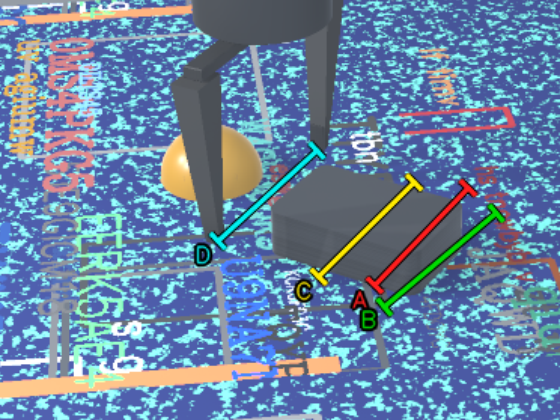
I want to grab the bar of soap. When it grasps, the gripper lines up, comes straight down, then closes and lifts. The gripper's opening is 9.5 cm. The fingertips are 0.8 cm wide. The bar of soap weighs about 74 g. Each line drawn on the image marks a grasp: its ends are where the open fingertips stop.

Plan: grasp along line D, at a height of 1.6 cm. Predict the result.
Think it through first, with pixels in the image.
Open fingertips: (218, 241) and (317, 150)
Way in: clear.
Between the pads: nothing. They close 0.9 cm to the side of it.
Answer: The fingers miss it, and close on air.
